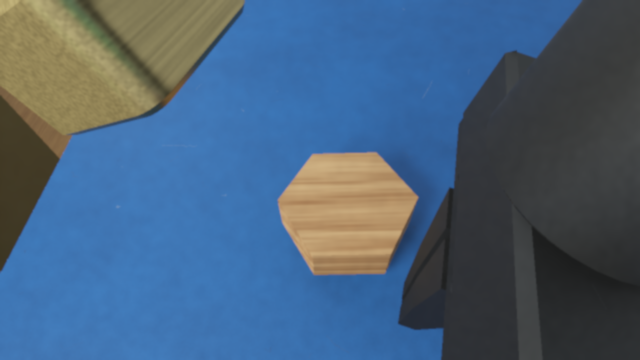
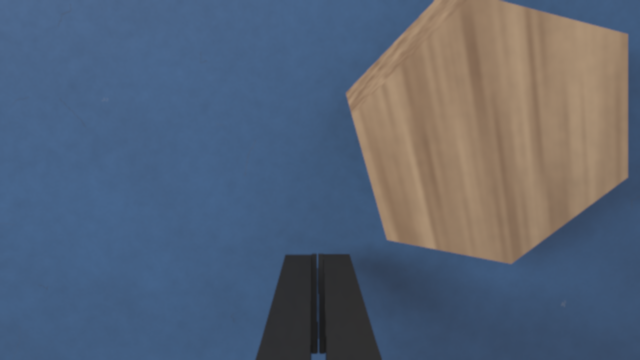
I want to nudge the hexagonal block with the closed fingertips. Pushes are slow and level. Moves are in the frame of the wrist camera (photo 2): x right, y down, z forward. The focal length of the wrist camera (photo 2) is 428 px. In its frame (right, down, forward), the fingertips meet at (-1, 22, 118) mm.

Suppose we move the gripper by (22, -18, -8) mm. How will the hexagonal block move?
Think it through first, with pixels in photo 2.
The push goes from (317, 260) to (403, 197).
In photo 2, it goes mostly right.
The center of mass is at (478, 132). Projected to the push's height, it's at (484, 137).
The push's line passes through the center of mass.
Pushing right, through the center of mass, slides it with almost no turn.
Answer: It slides along with almost no turn.
